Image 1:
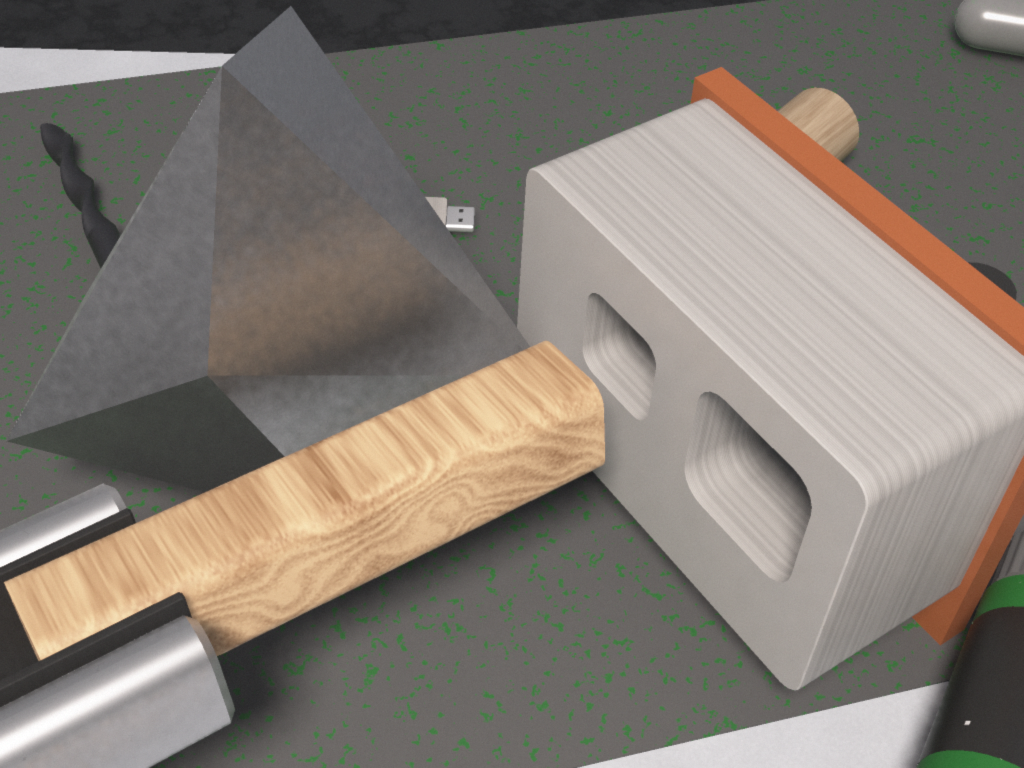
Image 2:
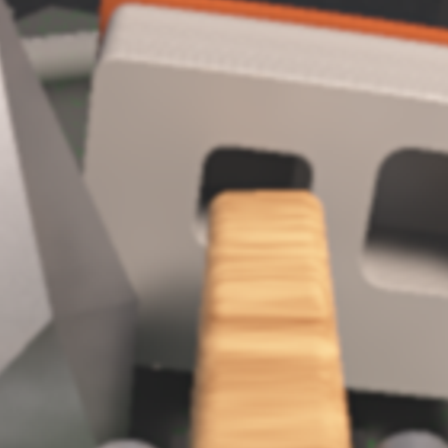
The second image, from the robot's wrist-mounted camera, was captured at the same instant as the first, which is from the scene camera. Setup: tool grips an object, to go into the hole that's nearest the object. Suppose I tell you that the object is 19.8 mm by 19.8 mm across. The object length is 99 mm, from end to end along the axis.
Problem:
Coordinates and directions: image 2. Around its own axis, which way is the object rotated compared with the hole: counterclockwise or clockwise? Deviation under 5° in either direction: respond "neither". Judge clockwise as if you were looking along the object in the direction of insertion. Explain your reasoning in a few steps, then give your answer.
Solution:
Across its leading end, its midline runs from (209, 246) to (322, 243)
Matched to the hole, that would run from (210, 237) to (321, 252)
So it's rolled about 10° counterclockwise
=> counterclockwise
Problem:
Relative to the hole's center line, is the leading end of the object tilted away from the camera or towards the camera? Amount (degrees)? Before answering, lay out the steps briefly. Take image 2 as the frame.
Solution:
Leading end at (266, 245)
50 mm back along its center line: (268, 387)
If it were straight, that would be at (280, 384)
The difference has a component of 2.4 px away from the camera
At about 6.14 px/mm, that's 2.4 / 6.14 = 0.4 mm
Its rear end leans asin(0.4 / 50) = 0° that way
=> 0°
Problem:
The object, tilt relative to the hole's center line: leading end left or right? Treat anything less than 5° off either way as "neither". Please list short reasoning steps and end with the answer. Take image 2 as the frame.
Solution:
Leading end at (266, 245)
50 mm back along its center line: (268, 387)
If it were straight, that would be at (280, 384)
The difference has a component of 11.4 px left
At about 7.04 px/mm, that's 11.4 / 7.04 = 1.6 mm
Its rear end leans asin(1.6 / 50) = 2° that way, so its leading end points right
=> neither
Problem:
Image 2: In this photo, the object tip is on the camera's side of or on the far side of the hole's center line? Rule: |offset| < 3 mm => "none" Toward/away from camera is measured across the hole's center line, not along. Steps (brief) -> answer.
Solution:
Image 2: leading end at (266, 245), hole at (253, 201)
Image 1: leading end at (572, 403), hole at (617, 357)
Let g be the gap along the axis, d the offset away from image 2's camera, and s the offset to the right in image 2
s ≈ 1.6 mm
In image 2 it looks 7.8 mm out along the axis: 0.37 g + 0.93 d - 0.01 s = 7.8
In image 1 it looks 10.9 mm out along the axis: 0.88 g + 0.31 d - 0.35 s = 10.9
Solving: g = 11.7 mm, d = 3.7 mm
=> far side
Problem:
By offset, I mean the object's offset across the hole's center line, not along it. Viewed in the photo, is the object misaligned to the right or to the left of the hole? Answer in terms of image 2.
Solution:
Right
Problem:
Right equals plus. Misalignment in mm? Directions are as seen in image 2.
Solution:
1.6 mm
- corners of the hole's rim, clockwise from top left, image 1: (589, 284), (658, 353), (645, 429), (580, 360)
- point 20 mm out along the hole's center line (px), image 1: (527, 400)
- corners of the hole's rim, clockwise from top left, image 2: (205, 142), (317, 155), (300, 258), (191, 245)
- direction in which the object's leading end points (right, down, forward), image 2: [-0.04, -0.46, 0.89]
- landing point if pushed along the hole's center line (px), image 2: (263, 220)
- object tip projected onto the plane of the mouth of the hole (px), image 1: (623, 378)
